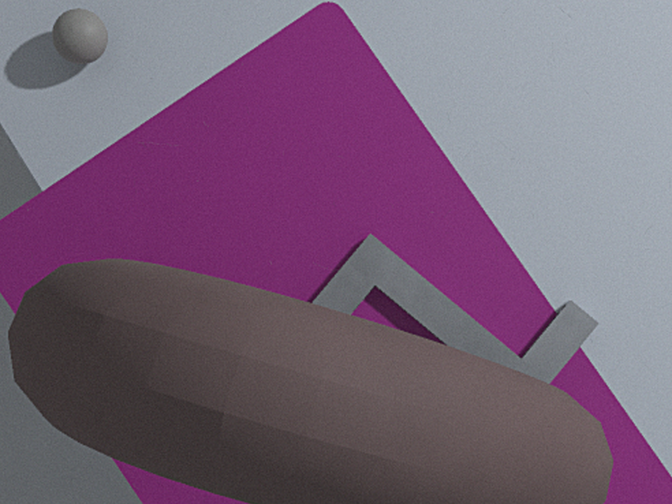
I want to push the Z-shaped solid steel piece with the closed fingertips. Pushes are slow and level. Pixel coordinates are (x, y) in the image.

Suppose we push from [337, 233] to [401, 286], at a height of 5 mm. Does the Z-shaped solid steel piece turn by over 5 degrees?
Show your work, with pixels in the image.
In the image, it goes mostly right.
The center of mass is at [447, 322].
The push's line passes through the center of mass.
Pushing right, through the center of mass, slides it with almost no turn.
Answer: No
